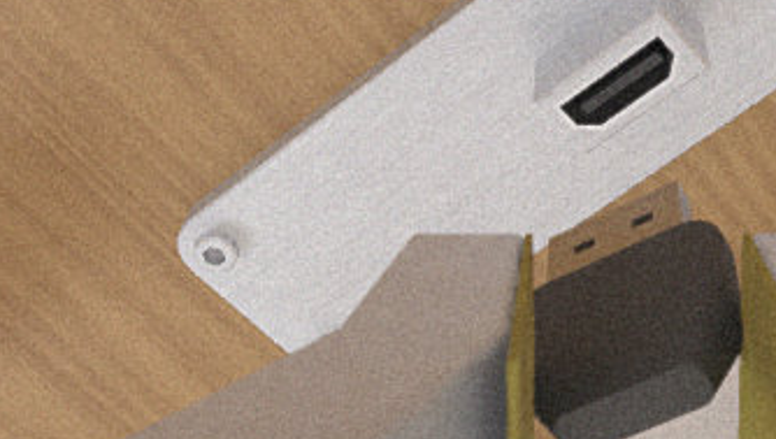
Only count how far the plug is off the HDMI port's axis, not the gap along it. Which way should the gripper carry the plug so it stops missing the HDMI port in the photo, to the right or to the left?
It should carry it to the right.
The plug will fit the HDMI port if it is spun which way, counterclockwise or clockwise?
counterclockwise
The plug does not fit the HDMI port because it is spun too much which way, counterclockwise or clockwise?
clockwise
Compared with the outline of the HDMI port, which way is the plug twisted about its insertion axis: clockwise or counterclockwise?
It's twisted clockwise.
